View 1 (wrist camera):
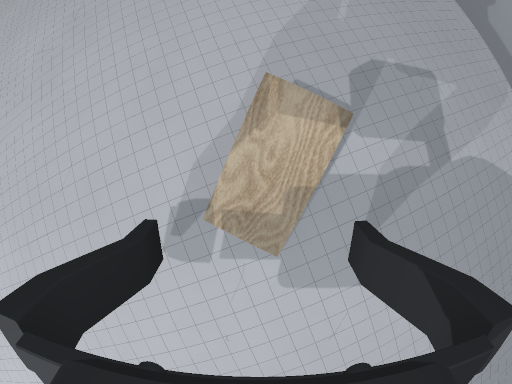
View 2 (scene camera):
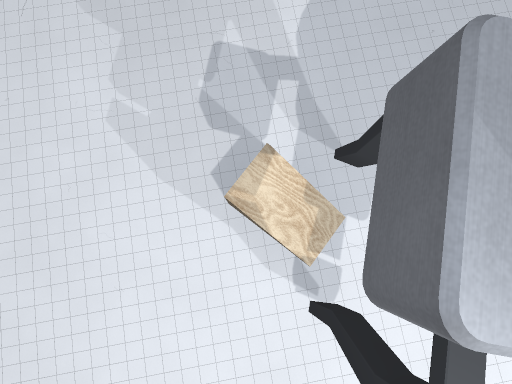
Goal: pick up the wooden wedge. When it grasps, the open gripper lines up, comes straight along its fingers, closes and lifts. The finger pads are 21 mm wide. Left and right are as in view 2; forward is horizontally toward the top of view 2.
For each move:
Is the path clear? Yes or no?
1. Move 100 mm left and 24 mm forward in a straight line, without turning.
Yes
